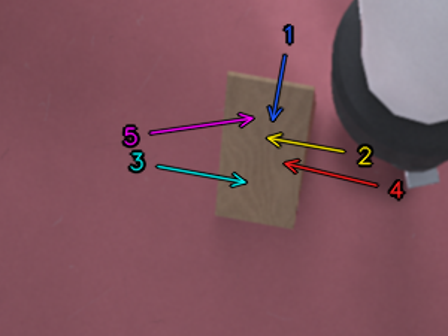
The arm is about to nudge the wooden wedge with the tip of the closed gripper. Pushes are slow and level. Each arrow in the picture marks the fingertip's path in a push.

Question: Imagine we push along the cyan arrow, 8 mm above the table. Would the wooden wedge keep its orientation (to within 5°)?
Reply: No
